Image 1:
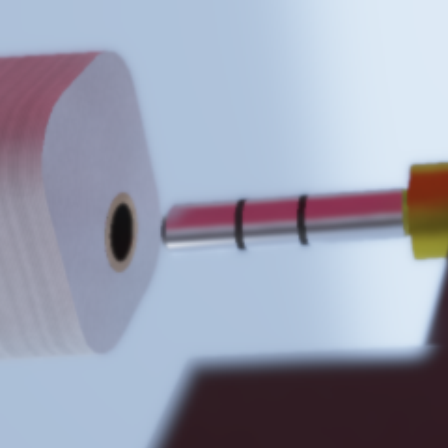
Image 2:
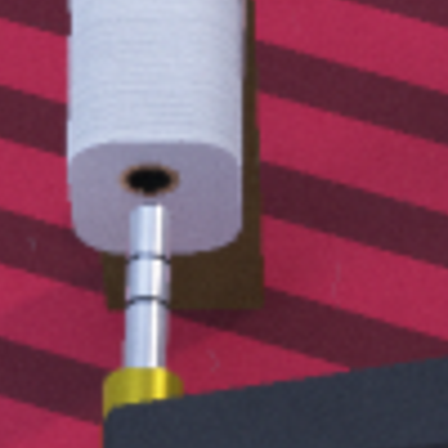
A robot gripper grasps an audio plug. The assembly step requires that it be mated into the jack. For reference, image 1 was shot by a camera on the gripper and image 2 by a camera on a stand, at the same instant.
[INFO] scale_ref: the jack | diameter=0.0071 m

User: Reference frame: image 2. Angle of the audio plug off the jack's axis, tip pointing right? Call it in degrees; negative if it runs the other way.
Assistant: 1.4
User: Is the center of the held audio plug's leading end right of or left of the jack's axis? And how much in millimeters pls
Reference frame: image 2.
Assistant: 0 mm
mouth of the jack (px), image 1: (121, 232)
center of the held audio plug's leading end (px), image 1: (167, 229)
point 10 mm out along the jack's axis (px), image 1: (203, 227)
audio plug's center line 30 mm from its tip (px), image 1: (412, 211)
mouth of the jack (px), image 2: (149, 179)
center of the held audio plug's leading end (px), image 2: (150, 211)
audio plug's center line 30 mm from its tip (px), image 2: (143, 386)
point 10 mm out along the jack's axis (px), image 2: (148, 235)
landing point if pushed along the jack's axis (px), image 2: (151, 180)
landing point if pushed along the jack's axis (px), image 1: (120, 232)
